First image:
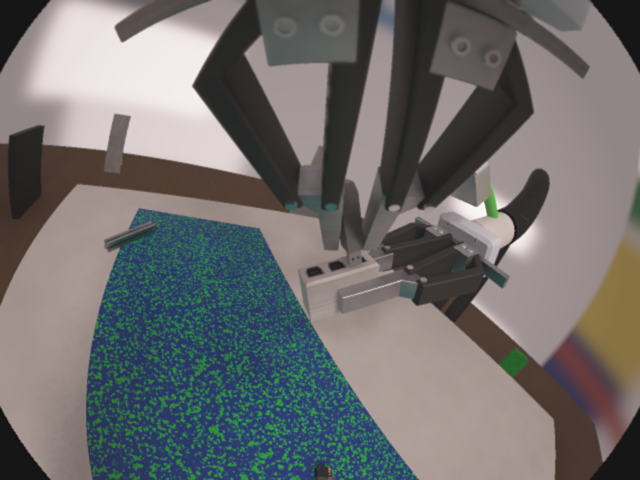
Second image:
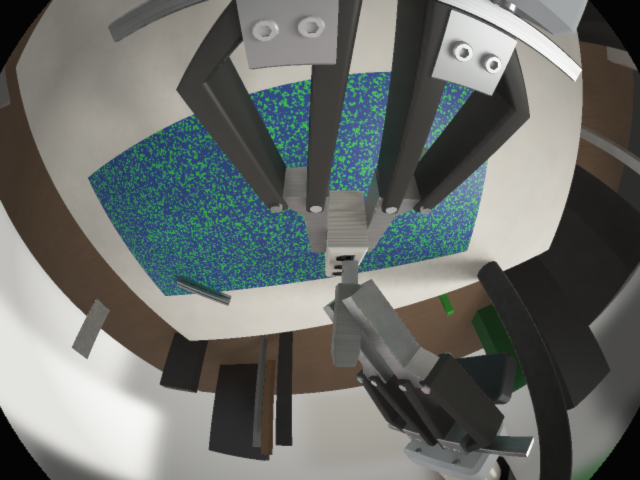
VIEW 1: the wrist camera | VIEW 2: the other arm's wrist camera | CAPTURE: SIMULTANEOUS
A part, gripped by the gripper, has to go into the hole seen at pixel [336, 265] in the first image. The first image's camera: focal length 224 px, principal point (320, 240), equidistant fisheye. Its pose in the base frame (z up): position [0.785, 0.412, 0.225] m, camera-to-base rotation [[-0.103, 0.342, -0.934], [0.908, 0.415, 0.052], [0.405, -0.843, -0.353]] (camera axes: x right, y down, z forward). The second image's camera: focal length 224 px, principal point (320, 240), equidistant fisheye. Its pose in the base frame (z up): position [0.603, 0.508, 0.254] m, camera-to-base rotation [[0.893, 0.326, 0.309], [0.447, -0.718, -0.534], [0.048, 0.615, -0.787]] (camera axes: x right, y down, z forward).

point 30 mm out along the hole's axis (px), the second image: (342, 320)

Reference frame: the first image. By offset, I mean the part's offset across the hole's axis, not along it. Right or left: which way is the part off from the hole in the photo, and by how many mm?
Right, 11.4 mm

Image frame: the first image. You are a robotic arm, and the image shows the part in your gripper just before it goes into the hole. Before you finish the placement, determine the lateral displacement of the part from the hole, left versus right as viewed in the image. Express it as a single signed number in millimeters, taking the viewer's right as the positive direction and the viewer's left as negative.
+11.4 mm

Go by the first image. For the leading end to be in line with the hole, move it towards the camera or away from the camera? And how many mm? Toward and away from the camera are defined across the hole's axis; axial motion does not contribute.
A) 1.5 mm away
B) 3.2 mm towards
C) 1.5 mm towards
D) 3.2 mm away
C

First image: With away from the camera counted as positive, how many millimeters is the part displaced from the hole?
1.5 mm
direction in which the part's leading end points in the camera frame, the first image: [0.17, 0.87, 0.46]

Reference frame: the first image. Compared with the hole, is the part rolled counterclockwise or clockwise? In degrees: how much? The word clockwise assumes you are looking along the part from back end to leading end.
3° clockwise
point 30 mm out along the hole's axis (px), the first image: (334, 222)

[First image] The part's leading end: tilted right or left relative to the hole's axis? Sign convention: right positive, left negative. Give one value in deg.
6

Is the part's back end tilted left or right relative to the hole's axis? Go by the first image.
left
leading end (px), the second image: (350, 261)
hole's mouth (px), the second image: (341, 267)
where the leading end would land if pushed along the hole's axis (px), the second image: (349, 260)

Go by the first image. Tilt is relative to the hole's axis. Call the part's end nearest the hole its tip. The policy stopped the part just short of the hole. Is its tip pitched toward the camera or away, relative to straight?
Its tip is pitched toward the camera.

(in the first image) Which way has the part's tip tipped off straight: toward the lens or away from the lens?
Toward the lens, by 2°.
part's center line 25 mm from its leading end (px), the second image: (347, 310)
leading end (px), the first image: (354, 263)
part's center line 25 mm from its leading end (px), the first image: (349, 227)
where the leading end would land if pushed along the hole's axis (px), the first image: (354, 263)

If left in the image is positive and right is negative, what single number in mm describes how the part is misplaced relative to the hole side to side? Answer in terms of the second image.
-4.7 mm

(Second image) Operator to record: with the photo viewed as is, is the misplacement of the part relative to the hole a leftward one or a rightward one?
Rightward

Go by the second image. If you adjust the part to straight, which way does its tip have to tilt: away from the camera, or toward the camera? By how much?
Away from the camera, 4 degrees
